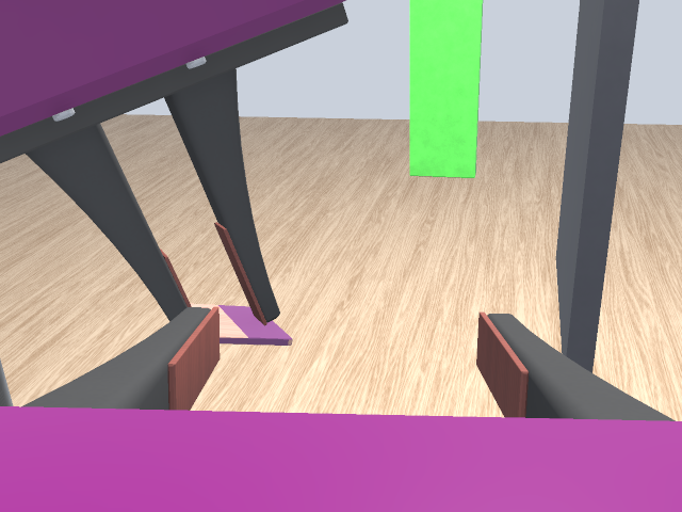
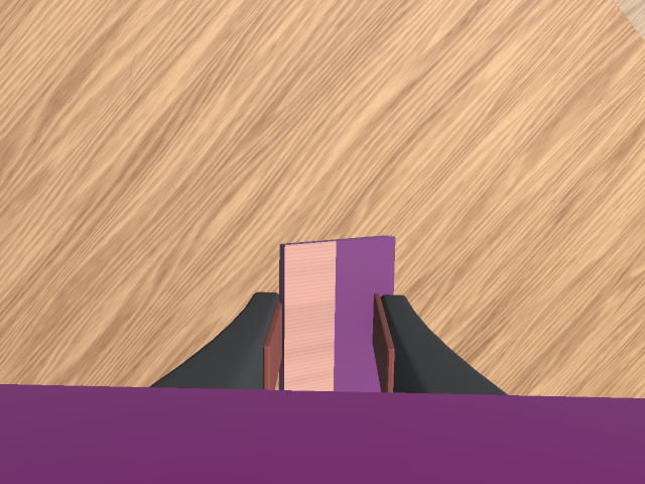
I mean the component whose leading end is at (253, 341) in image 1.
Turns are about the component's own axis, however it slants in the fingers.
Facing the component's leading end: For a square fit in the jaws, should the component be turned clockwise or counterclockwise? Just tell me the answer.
counterclockwise

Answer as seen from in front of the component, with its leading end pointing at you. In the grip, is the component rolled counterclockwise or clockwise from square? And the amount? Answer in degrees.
clockwise, 32 degrees
